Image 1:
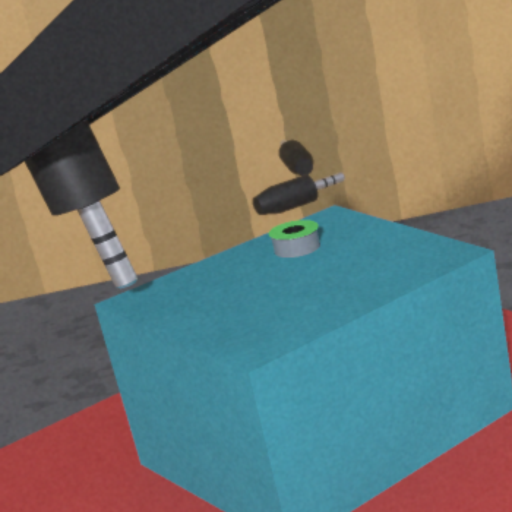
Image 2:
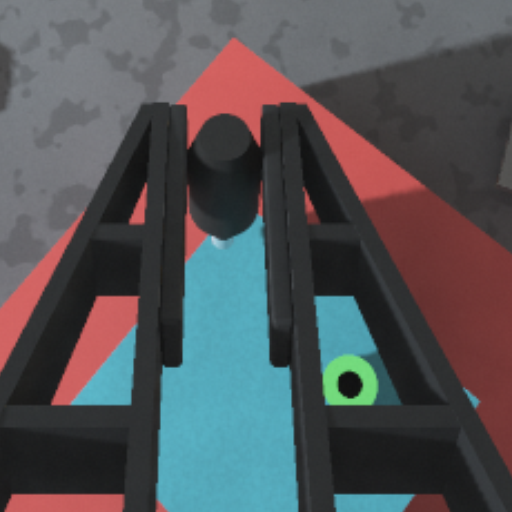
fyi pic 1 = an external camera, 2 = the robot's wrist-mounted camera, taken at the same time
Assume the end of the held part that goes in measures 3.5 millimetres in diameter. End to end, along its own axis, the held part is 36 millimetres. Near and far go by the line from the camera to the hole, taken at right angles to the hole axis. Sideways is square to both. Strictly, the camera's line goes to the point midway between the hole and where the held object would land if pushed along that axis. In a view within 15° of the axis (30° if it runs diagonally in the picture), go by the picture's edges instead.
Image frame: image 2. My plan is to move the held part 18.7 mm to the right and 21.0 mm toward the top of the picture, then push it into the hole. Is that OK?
No. That move goes the wrong way. Swing the held part's tail end 5 degrees to the left and 14 degrees toward the bottom of the picture, pivoting on its leading end. Move the held part 18.7 mm to the right and 21.0 mm toward the bottom of the picture. Then push it straight in.
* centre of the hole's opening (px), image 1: [293, 229]
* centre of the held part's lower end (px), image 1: [128, 284]
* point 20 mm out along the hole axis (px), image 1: [269, 115]
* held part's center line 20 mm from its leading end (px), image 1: [68, 164]
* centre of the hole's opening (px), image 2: [349, 384]
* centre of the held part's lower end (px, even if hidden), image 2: [223, 239]
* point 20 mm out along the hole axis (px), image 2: [353, 384]
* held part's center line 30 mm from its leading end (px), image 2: [224, 155]
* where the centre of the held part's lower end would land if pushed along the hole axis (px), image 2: [223, 240]
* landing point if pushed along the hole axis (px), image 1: [128, 287]
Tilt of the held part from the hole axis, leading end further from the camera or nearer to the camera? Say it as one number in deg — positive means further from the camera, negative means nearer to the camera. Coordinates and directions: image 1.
-10
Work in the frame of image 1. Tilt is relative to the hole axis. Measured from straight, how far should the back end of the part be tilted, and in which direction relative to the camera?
10°, toward the camera
